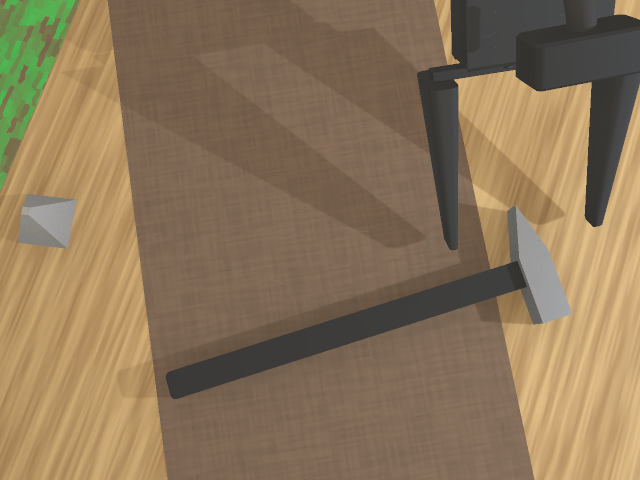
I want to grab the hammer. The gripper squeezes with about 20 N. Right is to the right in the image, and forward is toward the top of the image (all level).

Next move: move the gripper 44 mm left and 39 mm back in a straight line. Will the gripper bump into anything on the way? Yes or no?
Yes
